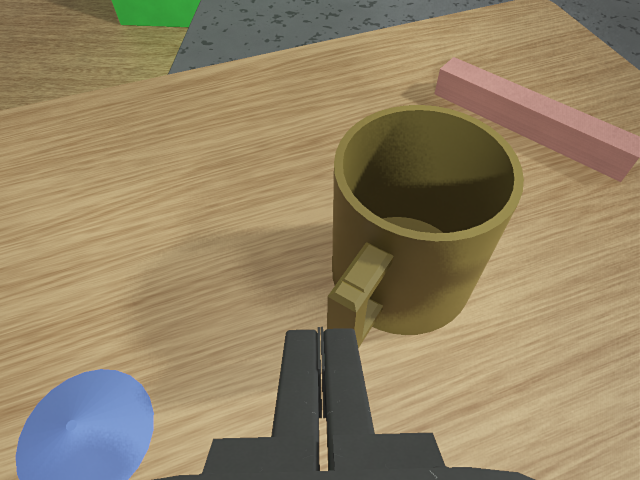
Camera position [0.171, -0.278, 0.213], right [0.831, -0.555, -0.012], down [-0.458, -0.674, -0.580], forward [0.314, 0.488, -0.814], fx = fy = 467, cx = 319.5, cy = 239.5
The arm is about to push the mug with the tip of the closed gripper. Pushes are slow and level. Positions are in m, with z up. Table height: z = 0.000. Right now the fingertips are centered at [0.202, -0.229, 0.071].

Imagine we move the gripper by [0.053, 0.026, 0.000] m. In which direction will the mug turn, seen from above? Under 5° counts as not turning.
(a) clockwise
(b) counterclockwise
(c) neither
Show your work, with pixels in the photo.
The push goes from [320, 348] to [399, 222].
In the photo, it goes mostly up.
The center of mass is at [404, 242]. Projected to the push's height, it's at [417, 189].
The push's line passes through the center of mass.
Pushing up, through the center of mass, slides it with almost no turn.
Answer: c

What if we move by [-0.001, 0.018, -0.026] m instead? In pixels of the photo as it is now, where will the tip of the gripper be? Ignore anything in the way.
[293, 338]

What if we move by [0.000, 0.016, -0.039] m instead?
[299, 355]

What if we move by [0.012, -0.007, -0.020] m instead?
[361, 367]

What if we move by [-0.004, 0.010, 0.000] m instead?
[293, 332]

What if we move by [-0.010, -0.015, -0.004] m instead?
[319, 409]

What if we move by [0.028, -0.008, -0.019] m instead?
[398, 345]

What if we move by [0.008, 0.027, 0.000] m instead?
[296, 277]

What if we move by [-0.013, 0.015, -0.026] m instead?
[271, 362]
